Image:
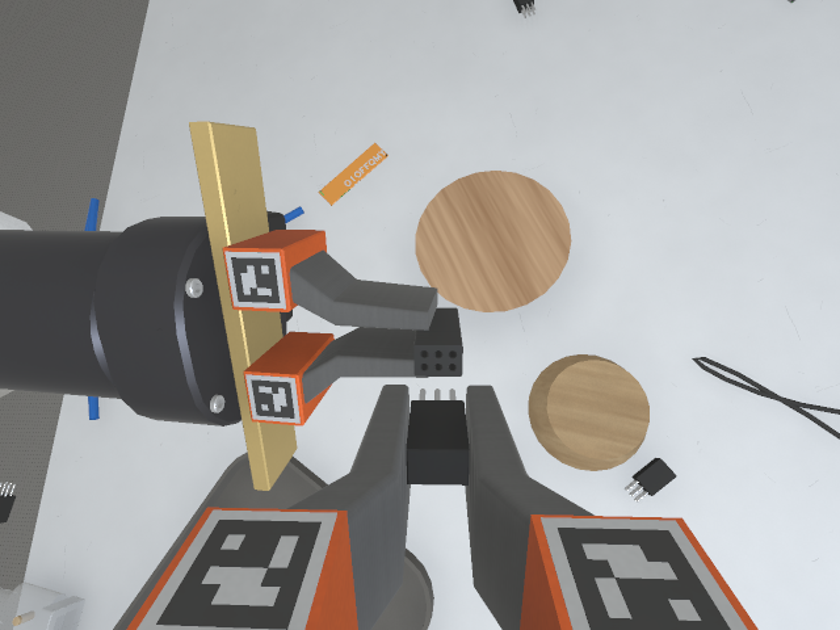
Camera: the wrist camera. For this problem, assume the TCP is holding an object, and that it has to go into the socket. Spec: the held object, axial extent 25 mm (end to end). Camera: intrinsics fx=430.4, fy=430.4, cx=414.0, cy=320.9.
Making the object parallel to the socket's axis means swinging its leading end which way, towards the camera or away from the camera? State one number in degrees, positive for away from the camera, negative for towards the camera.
0.0

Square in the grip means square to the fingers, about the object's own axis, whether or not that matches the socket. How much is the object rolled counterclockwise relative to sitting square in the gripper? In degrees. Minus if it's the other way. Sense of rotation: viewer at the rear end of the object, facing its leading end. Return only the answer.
0.2

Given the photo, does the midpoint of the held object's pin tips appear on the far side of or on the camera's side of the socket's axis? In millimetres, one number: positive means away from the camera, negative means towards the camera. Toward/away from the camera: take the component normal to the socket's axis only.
6.2

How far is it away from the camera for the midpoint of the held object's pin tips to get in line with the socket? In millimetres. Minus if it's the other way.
-6.2

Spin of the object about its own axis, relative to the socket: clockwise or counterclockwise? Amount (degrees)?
Counterclockwise, 0.6 degrees

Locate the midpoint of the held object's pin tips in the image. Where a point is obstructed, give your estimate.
(437,397)

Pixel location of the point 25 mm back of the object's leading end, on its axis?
(437,467)

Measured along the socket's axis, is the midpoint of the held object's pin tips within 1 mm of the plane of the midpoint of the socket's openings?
No

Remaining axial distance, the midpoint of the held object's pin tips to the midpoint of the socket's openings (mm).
7.2 mm

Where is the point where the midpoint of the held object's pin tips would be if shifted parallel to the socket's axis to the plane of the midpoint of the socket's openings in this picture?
(437,382)
